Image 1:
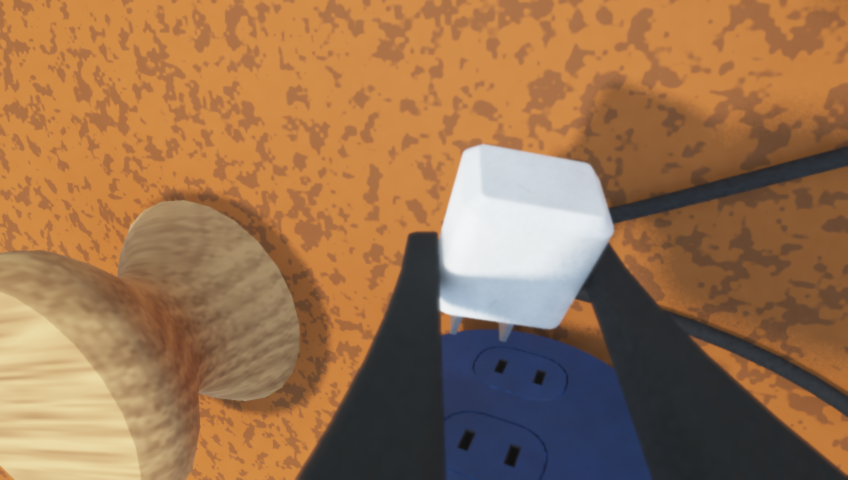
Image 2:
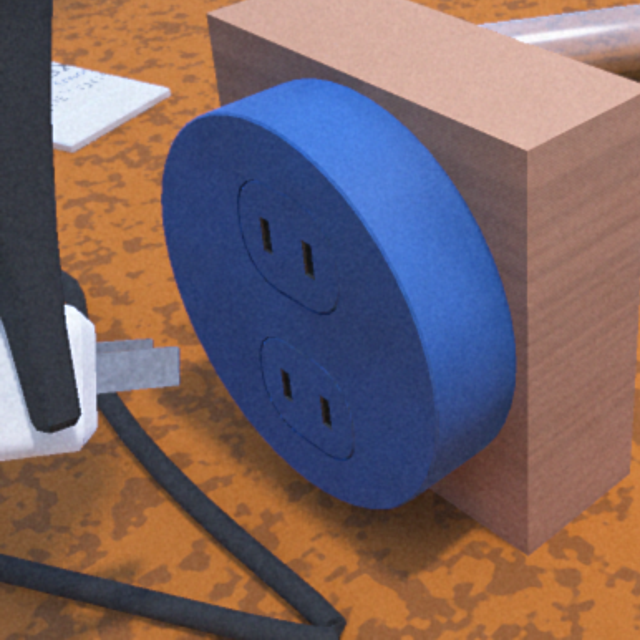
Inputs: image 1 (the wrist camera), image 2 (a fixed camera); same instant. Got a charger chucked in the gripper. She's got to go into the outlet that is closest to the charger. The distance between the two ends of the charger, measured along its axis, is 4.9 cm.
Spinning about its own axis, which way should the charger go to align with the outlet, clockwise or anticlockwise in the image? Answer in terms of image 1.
It should go clockwise.
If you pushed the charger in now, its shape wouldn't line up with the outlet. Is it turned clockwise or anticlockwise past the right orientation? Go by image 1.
It's turned anticlockwise past it.
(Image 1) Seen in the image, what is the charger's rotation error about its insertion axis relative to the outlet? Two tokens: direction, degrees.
anticlockwise 22
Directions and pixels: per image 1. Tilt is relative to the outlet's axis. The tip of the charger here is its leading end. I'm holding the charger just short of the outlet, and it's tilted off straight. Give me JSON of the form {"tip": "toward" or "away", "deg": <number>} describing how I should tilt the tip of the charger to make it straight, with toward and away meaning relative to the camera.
{"tip": "toward", "deg": 20}
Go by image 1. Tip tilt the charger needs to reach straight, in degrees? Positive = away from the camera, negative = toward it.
-20°
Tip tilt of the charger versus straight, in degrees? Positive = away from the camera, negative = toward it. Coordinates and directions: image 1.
+20°
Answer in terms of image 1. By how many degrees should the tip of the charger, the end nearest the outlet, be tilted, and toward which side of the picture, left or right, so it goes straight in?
11° to the right
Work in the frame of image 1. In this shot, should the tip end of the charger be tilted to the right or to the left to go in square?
It should be tilted to the right.
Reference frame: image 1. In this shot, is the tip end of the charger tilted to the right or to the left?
It's tilted to the left.
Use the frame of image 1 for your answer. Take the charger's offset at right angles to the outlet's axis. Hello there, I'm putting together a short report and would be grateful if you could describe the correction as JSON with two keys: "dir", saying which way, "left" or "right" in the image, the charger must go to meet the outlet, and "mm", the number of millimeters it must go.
{"dir": "right", "mm": 7.1}
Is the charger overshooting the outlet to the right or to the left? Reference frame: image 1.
left
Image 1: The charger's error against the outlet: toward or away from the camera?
Away
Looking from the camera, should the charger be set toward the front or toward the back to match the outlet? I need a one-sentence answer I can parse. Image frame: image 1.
It should be set toward the front.
